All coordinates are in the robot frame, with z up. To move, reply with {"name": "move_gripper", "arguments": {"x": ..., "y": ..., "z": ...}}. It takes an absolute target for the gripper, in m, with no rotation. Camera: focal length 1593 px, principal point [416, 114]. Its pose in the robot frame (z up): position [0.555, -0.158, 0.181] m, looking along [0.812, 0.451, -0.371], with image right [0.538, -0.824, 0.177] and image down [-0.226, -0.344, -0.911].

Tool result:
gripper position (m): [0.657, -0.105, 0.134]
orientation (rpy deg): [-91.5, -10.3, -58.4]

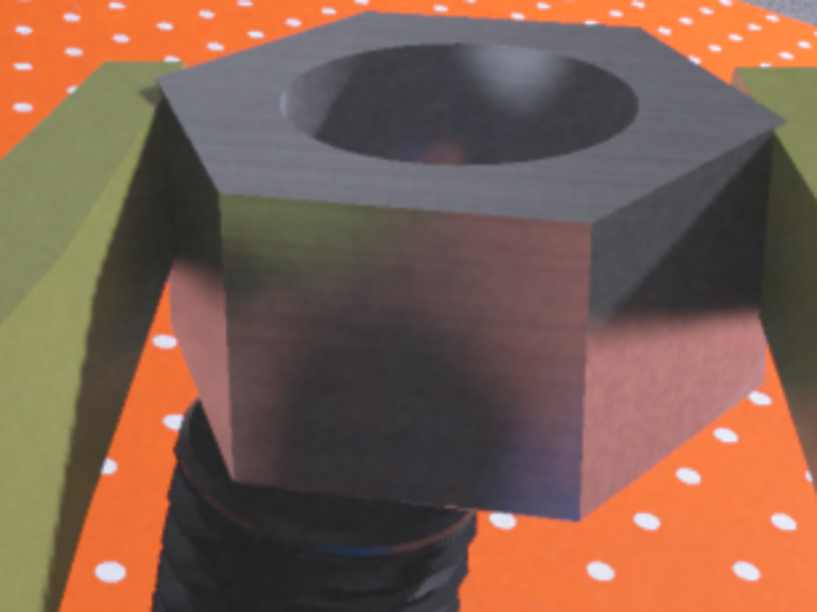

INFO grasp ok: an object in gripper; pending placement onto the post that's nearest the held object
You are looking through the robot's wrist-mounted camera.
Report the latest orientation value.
[-91.5, -10.3, -58.4]
